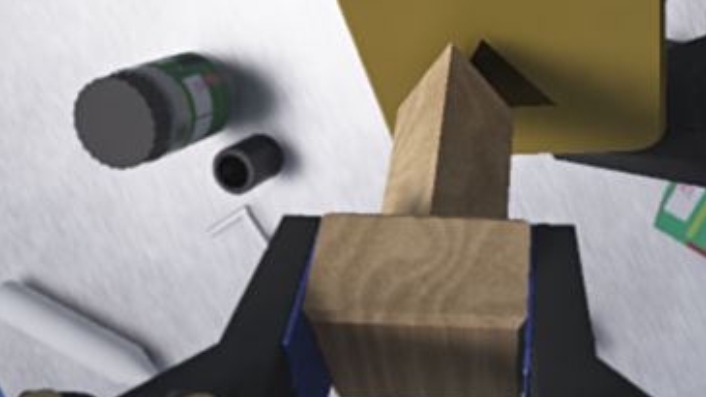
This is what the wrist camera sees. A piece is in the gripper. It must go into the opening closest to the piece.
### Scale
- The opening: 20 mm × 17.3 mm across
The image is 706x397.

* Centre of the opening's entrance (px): (493, 86)
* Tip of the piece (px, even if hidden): (455, 84)
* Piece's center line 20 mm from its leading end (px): (442, 190)
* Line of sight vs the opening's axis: 51°
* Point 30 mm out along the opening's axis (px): (480, 249)
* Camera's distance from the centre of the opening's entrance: 14.1 cm
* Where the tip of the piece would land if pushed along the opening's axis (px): (456, 73)
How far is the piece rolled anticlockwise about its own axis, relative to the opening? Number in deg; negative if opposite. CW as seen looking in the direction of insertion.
-8
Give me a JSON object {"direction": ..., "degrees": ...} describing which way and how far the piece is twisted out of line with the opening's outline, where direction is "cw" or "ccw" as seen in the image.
{"direction": "cw", "degrees": 8}
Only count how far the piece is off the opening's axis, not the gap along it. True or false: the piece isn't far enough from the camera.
True
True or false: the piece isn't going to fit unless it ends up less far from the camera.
False
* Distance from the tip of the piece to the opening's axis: 6.5 mm
